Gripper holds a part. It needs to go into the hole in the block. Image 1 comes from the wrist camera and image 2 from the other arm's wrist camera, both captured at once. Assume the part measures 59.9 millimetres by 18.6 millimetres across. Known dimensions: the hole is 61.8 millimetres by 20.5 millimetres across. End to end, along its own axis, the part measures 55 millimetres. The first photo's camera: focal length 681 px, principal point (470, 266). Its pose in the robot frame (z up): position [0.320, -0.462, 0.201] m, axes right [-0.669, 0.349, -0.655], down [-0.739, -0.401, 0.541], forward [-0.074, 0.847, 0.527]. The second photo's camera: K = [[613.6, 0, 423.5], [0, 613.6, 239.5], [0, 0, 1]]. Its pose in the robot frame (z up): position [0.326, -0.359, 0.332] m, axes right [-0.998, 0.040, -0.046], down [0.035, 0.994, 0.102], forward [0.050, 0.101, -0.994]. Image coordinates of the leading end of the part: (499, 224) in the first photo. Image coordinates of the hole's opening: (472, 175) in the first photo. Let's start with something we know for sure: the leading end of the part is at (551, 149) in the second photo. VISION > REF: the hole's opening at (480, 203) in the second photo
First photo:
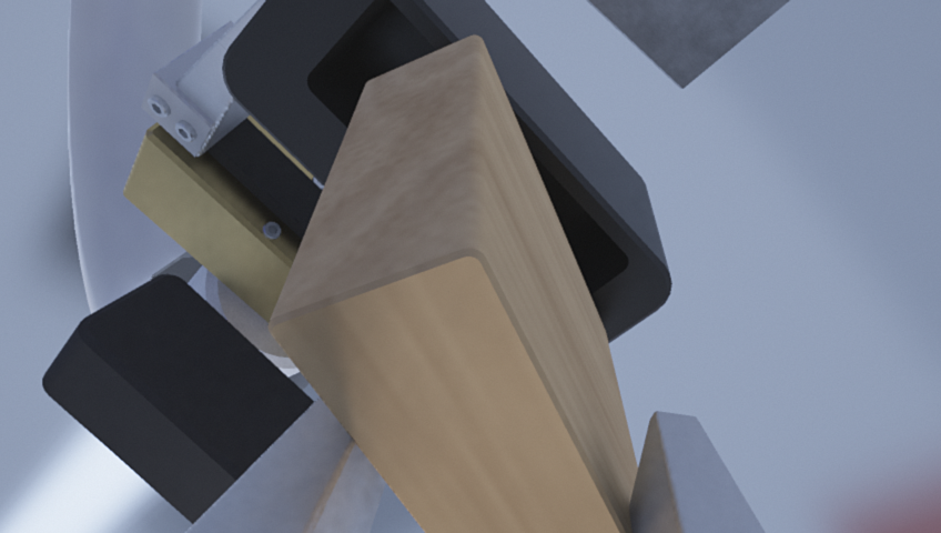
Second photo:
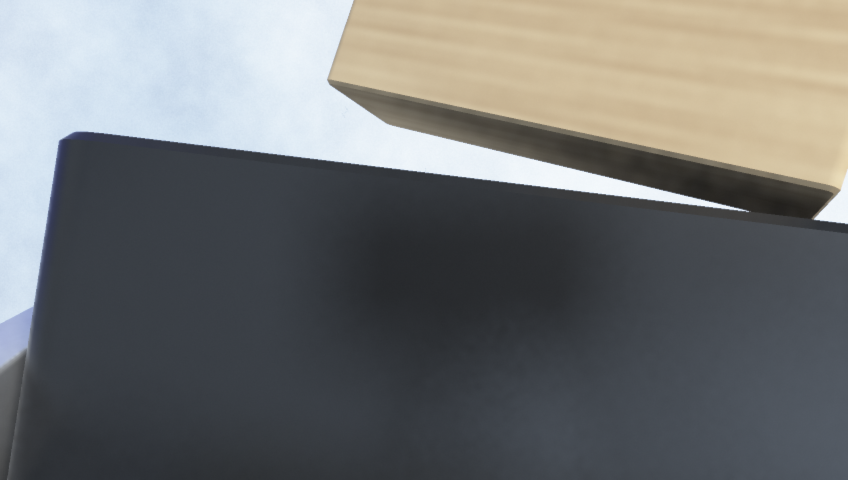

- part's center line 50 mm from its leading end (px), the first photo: (510, 470)
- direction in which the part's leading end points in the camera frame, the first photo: [0.01, -0.56, 0.83]
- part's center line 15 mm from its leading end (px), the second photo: (588, 36)
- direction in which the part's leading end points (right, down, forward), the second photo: [-0.32, 0.95, -0.01]
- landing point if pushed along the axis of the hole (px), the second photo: (543, 211)
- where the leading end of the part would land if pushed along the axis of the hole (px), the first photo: (503, 207)
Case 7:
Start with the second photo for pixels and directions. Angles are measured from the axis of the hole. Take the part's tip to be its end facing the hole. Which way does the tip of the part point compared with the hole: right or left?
Left
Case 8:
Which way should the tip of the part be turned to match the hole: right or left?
Right
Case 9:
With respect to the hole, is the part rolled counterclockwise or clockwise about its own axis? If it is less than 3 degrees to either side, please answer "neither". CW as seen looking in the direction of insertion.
clockwise
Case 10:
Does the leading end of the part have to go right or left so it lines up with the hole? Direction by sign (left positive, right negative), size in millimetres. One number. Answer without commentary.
8
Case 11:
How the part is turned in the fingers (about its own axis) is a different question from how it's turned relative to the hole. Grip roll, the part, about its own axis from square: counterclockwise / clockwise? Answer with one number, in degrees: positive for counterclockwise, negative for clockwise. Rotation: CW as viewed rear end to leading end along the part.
27
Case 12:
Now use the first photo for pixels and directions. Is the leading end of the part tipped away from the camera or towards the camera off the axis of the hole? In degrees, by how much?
towards, 6 degrees
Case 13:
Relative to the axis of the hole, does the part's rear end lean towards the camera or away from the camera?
away
